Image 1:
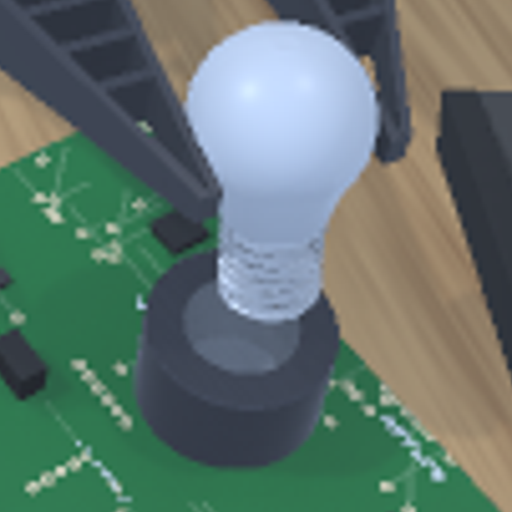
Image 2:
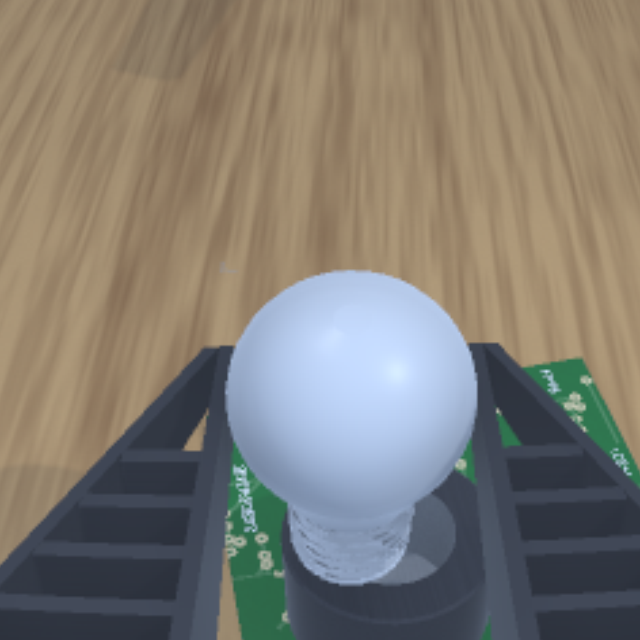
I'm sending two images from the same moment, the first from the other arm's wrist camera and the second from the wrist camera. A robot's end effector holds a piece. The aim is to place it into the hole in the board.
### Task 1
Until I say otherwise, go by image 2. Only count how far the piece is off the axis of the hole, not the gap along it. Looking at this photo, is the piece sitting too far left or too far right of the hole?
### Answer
It's sitting too far left.

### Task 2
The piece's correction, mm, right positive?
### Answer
4.7 mm

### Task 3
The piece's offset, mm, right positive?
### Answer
-4.7 mm

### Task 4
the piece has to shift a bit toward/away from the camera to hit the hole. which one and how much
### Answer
away, 2.6 mm

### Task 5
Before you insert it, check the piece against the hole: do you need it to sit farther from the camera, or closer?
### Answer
Farther

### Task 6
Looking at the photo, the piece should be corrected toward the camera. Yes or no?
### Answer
No

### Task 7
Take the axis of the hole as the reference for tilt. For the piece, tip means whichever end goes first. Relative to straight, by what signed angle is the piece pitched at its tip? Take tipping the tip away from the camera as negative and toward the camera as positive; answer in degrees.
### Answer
-10°
